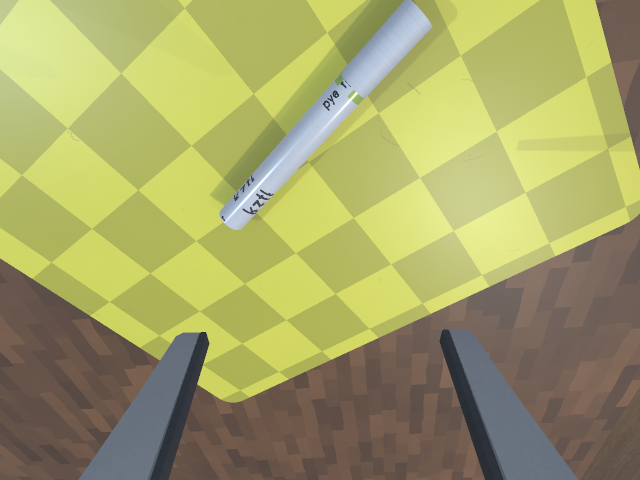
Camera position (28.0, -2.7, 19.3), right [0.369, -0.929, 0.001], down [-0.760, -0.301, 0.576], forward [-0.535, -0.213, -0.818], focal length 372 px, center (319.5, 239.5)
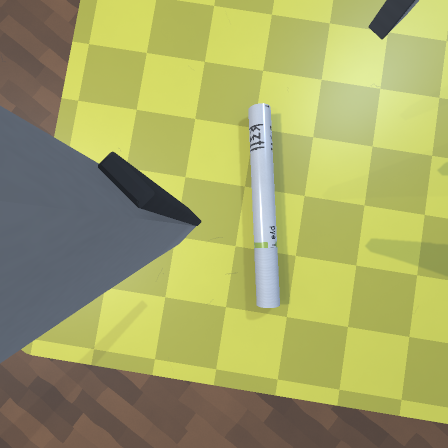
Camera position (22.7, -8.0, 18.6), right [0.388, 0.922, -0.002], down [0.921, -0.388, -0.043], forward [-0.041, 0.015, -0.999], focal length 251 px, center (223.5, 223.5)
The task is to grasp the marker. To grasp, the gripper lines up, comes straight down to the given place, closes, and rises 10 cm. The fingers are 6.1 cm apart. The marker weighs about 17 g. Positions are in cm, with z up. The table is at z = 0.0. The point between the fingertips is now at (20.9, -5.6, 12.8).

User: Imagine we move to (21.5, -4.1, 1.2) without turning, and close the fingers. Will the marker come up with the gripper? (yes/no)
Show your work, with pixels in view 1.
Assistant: Open fingertips: (236, 139) and (359, 137)
Their height above the table: 1.2 cm
Way in: clear.
The fingers overlap it by 0.4 cm from their tips.
They meet a corner or a slope.
That's too steep for friction to hold.
Answer: no

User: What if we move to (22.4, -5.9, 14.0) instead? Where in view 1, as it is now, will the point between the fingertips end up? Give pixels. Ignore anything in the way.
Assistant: (361, 339)

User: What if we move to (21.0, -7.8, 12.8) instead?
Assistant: (400, 352)
